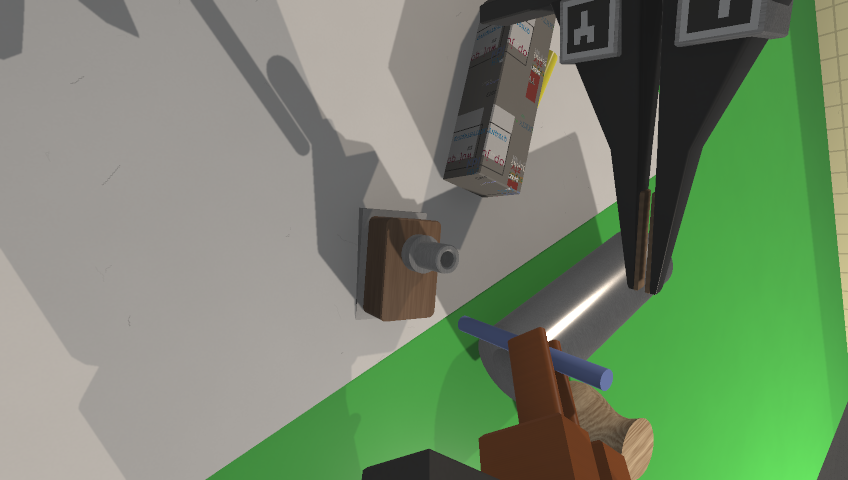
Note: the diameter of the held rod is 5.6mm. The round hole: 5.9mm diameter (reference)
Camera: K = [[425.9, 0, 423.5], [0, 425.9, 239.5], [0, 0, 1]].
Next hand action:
Move the held rod 20 mm up in the image and 14 mm toward the camera. Then guide it straight in.
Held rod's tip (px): [463, 323]
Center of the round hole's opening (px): [448, 259]
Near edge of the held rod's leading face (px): [458, 321]
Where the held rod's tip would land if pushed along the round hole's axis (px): [459, 321]
